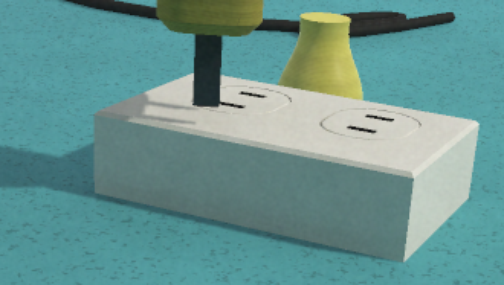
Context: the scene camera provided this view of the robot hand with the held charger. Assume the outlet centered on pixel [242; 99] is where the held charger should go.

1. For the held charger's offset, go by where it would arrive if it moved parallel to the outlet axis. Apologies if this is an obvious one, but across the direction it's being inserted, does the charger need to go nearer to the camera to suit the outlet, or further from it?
further
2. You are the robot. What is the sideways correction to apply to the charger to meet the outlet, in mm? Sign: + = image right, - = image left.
+8.9 mm
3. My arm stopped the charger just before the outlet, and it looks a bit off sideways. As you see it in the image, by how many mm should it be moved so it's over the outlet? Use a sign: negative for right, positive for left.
-8.9 mm
